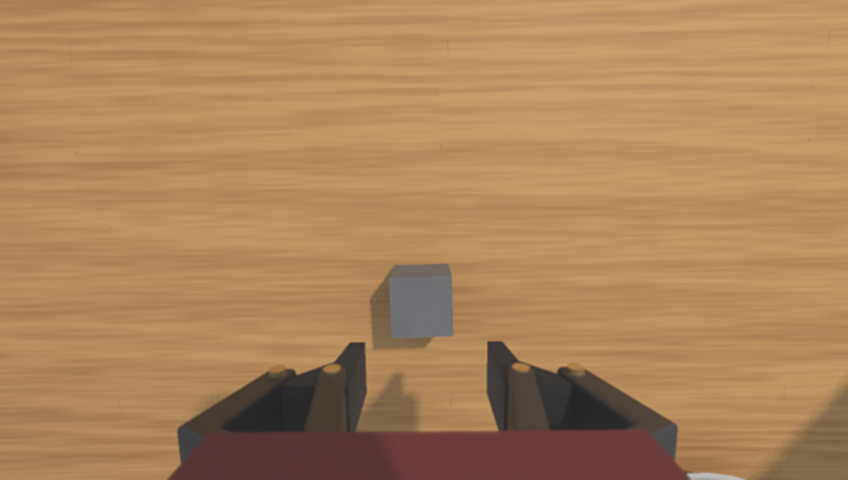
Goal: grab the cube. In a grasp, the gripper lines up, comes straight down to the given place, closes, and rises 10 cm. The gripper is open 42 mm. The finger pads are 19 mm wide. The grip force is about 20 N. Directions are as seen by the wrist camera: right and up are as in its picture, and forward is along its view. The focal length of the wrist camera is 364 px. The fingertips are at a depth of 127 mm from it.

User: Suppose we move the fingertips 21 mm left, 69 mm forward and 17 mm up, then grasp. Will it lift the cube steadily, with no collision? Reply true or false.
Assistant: false

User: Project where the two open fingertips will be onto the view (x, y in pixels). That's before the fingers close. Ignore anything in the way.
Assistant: [347, 291] and [425, 290]

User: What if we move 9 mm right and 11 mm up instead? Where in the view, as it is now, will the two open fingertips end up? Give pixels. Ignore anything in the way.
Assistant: [392, 337] and [512, 336]

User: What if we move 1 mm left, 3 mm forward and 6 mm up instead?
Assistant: [364, 349] and [482, 348]

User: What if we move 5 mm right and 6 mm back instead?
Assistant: [378, 374] and [504, 373]
